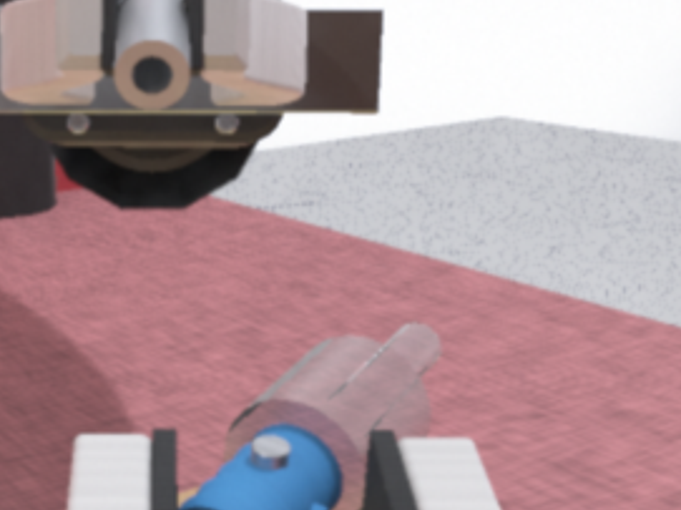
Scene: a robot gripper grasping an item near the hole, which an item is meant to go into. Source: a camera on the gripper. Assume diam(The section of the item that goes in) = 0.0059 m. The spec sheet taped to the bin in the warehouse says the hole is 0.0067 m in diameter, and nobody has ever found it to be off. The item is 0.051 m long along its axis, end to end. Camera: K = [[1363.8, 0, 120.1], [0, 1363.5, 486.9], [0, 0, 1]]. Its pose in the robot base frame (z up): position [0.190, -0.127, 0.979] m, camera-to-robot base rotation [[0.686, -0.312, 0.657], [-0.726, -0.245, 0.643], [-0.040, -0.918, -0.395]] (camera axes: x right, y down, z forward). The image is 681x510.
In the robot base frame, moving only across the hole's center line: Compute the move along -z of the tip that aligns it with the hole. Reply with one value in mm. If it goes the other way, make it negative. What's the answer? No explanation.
0

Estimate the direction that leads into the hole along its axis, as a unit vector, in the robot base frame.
[0.70, 0.61, 0.36]

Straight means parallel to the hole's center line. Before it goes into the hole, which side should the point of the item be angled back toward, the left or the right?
It should be angled back toward the left.

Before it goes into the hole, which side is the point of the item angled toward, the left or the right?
It's angled toward the right.

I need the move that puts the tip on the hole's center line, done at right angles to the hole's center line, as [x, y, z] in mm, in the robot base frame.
[-21.6, 24.9, -0.3]

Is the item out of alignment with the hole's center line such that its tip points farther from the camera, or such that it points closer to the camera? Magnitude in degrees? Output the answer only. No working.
Farther, 16°

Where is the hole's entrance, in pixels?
x=152, y=75

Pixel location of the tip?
x=418, y=344

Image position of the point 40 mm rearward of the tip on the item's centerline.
x=266, y=499

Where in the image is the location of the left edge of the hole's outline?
x=131, y=78

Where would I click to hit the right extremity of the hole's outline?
x=172, y=72

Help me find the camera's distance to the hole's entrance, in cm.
22.8 cm

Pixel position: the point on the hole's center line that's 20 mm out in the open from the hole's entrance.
x=151, y=140

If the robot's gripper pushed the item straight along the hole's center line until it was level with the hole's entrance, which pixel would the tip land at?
x=359, y=66
